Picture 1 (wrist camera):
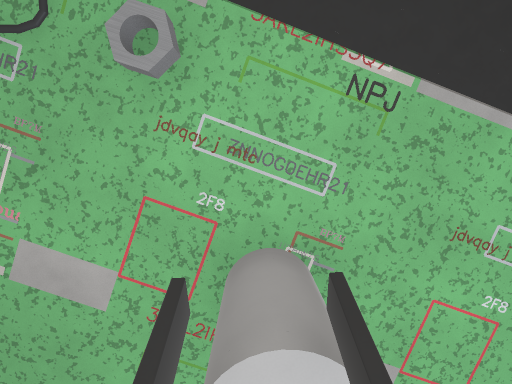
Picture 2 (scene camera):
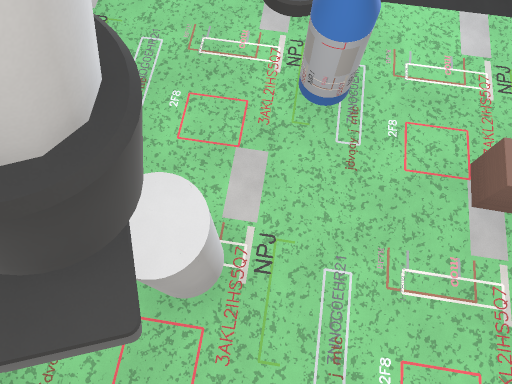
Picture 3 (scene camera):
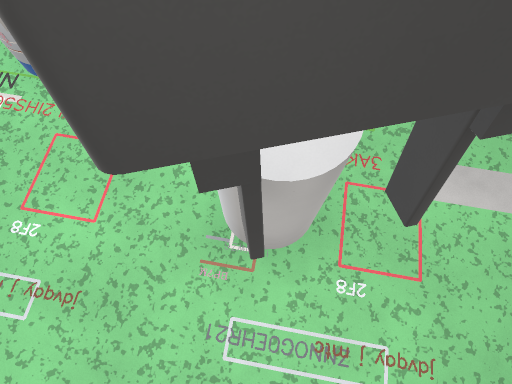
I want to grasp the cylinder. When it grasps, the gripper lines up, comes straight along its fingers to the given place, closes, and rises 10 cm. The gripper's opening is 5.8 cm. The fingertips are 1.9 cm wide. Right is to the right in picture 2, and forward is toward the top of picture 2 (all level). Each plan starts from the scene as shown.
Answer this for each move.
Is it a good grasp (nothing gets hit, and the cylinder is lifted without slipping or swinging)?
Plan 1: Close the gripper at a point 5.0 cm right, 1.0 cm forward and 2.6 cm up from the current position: No.
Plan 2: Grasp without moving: No.
